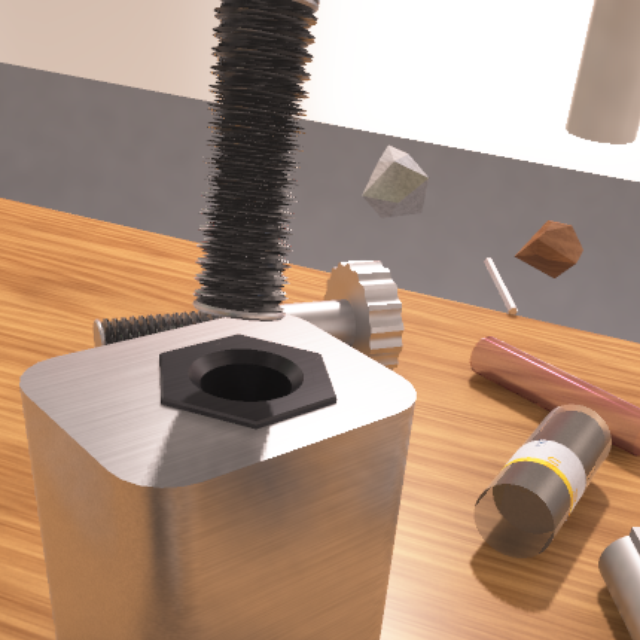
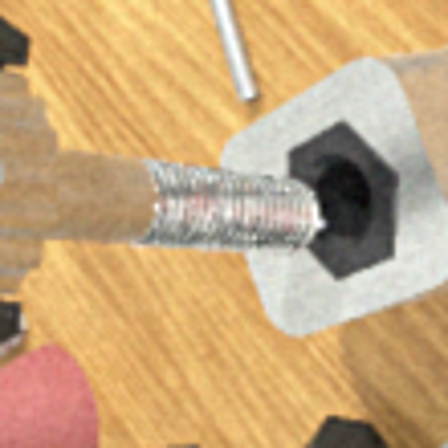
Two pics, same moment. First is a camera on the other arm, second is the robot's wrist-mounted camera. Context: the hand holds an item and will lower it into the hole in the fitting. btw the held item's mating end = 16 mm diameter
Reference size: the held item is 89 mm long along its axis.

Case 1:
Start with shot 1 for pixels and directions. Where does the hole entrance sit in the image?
(246, 374)
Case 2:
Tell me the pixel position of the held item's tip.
(239, 312)
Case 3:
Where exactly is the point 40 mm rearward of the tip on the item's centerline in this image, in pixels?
(263, 46)
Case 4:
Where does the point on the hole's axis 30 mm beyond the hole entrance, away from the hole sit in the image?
(250, 201)
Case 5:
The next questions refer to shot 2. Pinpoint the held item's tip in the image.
(289, 216)
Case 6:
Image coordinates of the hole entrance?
(336, 202)
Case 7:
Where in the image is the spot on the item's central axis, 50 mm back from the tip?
(111, 199)
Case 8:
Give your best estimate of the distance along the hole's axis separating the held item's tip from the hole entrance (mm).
12.1 mm
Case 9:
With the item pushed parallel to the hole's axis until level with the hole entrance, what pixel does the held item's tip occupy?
(330, 207)
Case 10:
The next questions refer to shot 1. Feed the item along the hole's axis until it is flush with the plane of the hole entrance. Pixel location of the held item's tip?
(237, 377)
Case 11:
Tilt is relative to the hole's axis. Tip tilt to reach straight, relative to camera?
15° away from the camera.
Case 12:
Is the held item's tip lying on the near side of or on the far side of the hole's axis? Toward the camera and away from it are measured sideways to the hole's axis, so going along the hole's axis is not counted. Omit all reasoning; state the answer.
Near side
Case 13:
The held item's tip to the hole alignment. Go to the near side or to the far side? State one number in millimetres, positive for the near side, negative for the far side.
-1.6
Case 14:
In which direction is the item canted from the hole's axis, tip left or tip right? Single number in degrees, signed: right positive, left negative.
-4
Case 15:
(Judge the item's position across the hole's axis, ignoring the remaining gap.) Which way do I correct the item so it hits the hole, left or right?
right
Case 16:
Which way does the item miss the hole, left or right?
left
